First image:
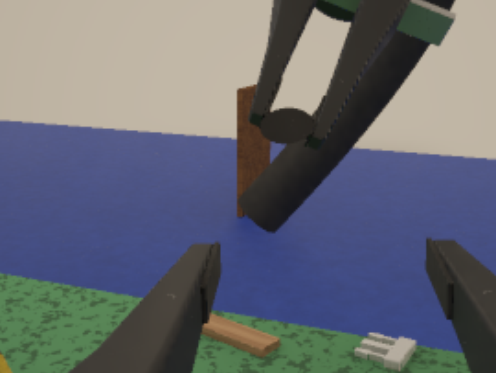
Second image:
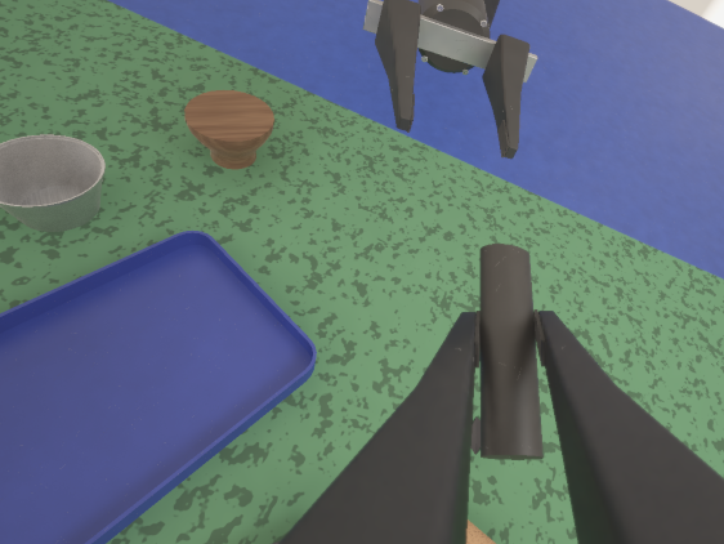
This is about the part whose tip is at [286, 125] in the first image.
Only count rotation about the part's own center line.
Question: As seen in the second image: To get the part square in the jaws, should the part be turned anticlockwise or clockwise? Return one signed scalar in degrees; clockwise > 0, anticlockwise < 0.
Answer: -27

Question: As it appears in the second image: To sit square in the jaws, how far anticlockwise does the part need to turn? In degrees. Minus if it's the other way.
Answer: 27

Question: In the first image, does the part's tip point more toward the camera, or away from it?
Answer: toward

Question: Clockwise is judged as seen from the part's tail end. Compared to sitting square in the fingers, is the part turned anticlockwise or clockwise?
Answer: clockwise

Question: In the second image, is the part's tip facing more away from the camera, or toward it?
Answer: away

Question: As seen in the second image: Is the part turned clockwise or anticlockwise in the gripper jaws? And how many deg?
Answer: 27° clockwise
